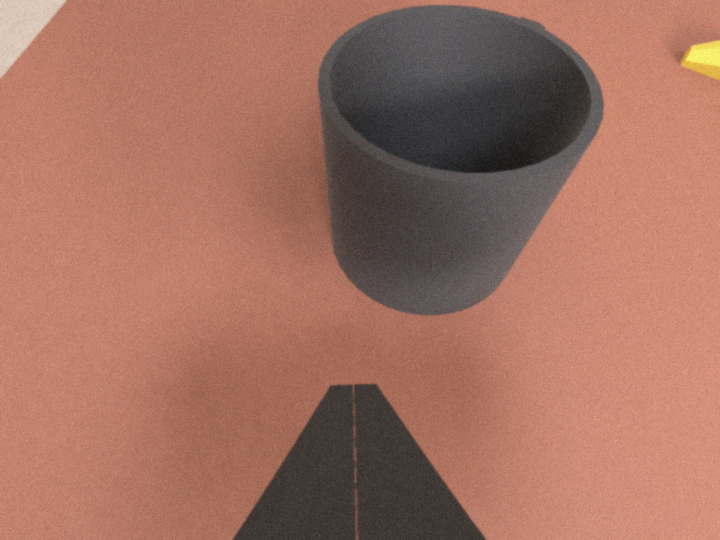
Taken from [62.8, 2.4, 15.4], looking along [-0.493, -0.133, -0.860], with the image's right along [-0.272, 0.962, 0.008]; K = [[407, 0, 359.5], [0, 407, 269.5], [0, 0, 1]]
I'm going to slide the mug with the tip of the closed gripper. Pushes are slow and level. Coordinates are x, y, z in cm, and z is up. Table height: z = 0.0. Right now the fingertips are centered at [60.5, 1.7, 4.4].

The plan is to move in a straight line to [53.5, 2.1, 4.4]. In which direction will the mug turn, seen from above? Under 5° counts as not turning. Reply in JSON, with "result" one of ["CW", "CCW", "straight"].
{"result": "straight"}

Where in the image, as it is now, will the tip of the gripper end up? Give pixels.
[423, 208]

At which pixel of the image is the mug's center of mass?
[440, 175]

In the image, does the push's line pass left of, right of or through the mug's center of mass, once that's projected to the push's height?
Through it

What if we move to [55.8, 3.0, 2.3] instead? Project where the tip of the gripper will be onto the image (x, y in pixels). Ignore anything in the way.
[425, 299]

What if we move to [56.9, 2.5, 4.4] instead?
[413, 294]

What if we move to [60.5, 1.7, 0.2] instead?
[354, 433]

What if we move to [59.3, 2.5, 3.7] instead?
[392, 378]

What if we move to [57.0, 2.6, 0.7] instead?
[404, 342]

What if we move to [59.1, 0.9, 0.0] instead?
[344, 388]

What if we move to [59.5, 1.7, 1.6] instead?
[363, 394]
